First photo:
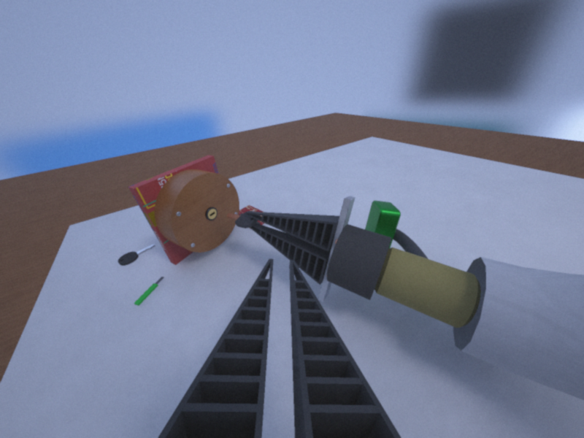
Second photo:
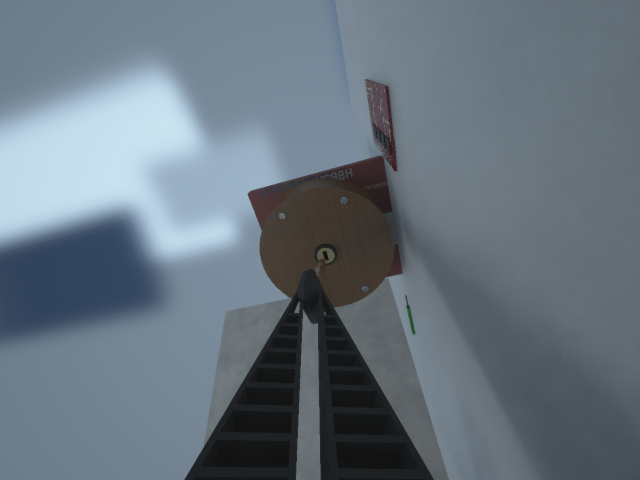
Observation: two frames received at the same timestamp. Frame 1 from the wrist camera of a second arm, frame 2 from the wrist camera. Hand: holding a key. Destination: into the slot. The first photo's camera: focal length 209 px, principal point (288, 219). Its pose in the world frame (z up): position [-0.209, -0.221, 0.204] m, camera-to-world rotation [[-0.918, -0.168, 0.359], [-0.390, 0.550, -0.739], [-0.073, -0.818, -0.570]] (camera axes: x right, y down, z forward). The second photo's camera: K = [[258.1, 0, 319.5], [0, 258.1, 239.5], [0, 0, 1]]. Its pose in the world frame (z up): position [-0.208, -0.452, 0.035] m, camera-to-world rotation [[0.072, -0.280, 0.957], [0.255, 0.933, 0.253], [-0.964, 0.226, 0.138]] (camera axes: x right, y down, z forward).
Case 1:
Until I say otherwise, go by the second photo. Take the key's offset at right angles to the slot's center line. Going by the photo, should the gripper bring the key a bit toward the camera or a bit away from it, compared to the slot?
A bit away from the camera, 7.2 mm.
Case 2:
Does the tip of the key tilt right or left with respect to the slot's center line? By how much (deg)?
right, 7°
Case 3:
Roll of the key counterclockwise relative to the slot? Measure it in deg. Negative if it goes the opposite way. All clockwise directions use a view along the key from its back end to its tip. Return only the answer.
7
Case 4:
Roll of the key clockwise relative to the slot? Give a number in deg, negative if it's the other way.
-7
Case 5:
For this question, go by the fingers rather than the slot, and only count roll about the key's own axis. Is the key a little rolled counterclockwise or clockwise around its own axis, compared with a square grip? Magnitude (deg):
counterclockwise, 28°
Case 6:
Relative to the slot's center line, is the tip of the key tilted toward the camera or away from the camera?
toward
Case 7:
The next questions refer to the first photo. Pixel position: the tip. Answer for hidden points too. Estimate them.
(227, 214)
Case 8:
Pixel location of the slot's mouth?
(212, 214)
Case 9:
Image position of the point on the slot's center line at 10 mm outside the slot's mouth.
(217, 215)
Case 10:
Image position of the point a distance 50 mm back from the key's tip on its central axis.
(255, 220)
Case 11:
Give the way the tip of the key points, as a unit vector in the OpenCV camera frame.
[-0.81, -0.15, 0.57]
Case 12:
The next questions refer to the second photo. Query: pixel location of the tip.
(322, 260)
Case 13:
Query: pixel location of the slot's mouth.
(325, 255)
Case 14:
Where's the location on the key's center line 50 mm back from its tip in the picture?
(308, 311)
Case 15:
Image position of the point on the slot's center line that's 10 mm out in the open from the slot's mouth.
(325, 261)
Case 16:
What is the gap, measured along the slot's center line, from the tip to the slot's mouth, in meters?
0.0206 m
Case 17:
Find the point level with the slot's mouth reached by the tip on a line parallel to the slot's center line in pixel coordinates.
(323, 247)
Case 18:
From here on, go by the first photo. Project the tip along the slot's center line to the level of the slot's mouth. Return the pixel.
(216, 211)
